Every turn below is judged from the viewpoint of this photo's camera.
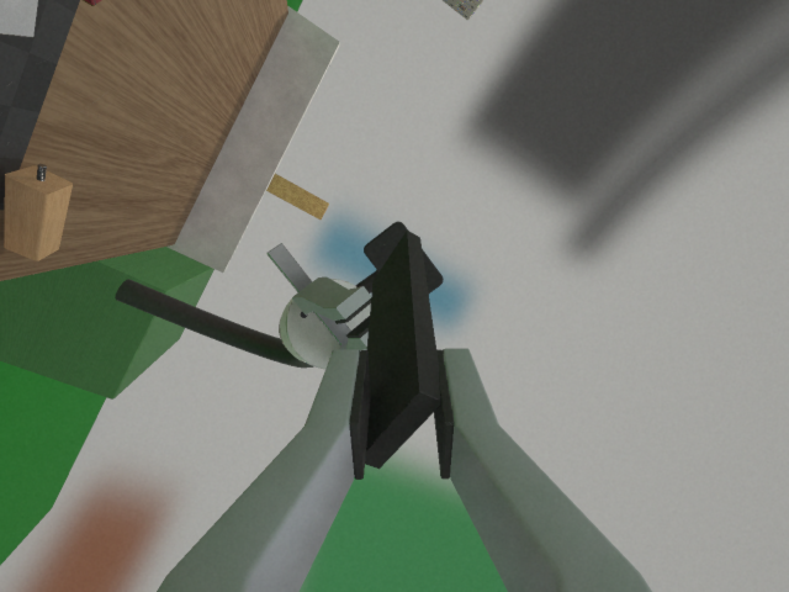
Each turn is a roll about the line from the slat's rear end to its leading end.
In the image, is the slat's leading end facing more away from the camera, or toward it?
away

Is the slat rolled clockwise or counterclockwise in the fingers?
clockwise

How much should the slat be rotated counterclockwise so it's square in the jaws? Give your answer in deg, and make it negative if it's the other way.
32
